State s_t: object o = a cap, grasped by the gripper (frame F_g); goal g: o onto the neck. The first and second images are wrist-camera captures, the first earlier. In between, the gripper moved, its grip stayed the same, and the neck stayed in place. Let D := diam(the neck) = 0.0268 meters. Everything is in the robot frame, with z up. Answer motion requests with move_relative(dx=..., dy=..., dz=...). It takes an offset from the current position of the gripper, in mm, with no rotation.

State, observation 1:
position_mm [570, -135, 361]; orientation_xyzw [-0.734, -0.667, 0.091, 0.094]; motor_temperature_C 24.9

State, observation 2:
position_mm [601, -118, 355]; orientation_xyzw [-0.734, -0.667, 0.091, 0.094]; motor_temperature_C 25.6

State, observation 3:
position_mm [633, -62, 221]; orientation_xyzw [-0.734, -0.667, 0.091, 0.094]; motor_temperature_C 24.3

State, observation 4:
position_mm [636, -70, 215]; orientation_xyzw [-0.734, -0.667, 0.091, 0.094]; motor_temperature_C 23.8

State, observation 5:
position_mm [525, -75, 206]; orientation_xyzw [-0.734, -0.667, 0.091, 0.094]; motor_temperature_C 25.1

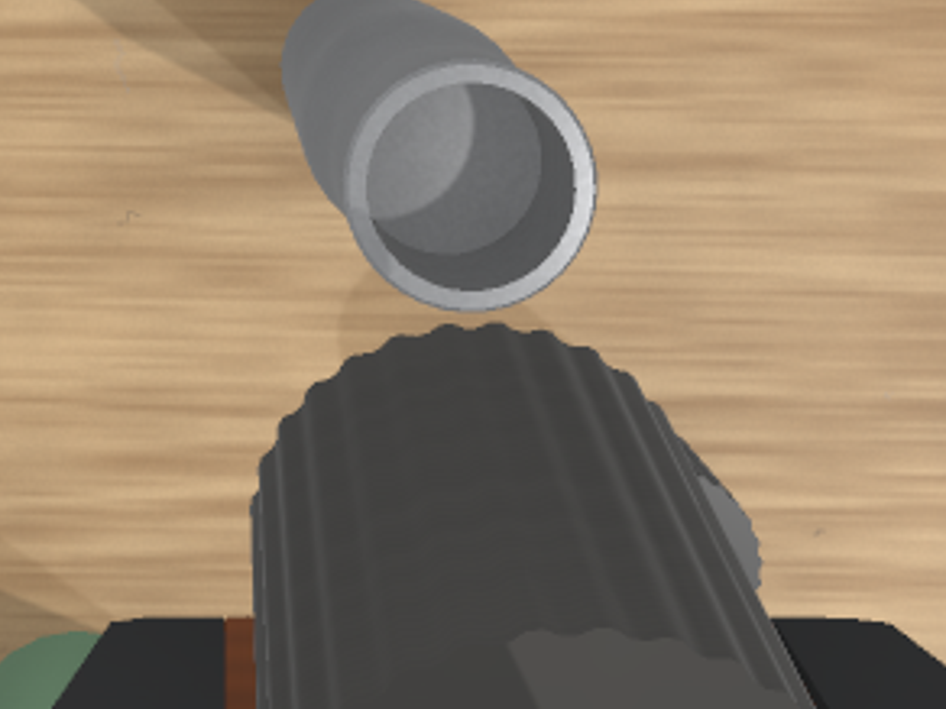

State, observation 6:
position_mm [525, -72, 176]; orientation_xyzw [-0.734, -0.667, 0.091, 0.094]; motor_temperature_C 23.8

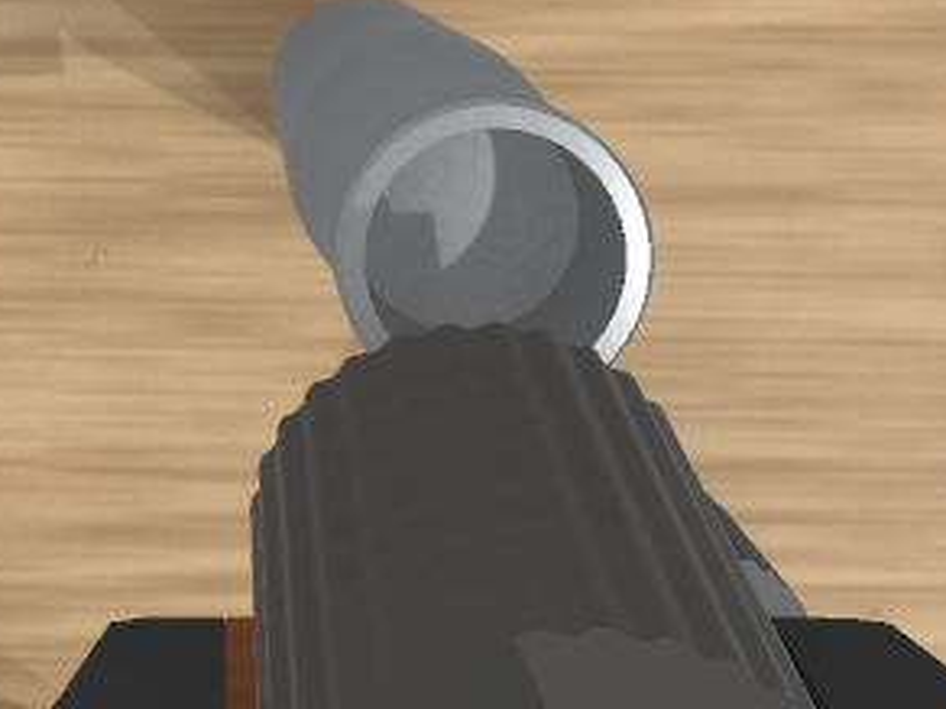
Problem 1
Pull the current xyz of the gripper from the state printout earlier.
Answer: [525, -72, 176]
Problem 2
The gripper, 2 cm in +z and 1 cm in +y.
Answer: move_relative(dx=0, dy=10, dz=20)
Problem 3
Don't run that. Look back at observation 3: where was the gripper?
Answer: [633, -62, 221]
